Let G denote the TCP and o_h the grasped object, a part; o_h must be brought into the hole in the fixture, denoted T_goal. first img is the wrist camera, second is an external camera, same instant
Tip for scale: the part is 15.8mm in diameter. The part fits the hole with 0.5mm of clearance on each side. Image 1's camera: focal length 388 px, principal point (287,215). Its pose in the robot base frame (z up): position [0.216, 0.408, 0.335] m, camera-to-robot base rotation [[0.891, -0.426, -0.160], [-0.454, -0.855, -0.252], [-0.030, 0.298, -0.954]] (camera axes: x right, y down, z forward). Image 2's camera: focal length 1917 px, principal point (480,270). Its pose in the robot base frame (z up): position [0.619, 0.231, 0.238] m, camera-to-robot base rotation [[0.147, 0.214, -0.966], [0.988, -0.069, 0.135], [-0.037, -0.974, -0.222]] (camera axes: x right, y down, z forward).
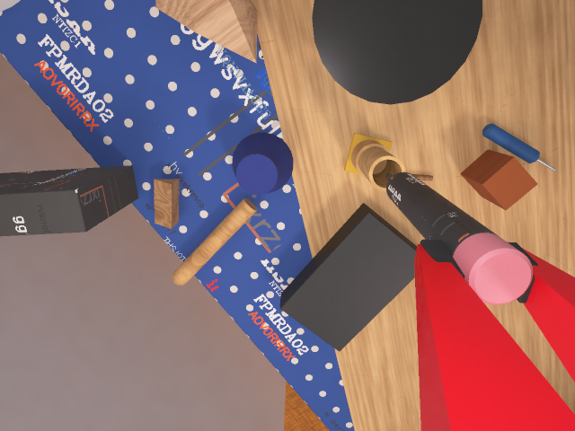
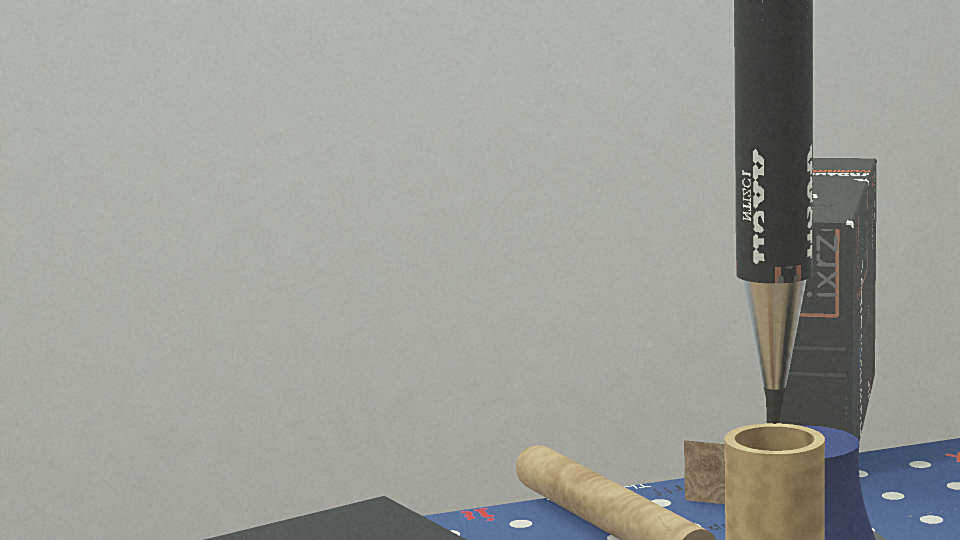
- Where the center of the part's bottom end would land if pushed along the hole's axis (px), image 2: (774,438)
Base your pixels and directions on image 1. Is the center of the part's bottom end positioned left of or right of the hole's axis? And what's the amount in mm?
0 mm
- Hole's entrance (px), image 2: (774,438)
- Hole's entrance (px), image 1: (387,173)
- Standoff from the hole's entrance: 3 mm
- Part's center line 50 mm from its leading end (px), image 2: (773,190)
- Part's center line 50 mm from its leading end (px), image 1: (412,196)
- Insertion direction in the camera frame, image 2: [0.04, 0.97, 0.22]
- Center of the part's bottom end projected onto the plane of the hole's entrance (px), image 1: (386,173)
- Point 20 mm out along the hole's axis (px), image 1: (395,181)
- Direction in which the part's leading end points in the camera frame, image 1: [0.03, -0.30, 0.95]
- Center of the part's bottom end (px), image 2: (774,422)
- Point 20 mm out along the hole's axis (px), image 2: (774,347)
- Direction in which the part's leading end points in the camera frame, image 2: [0.04, 0.97, 0.22]
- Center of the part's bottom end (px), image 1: (388,175)
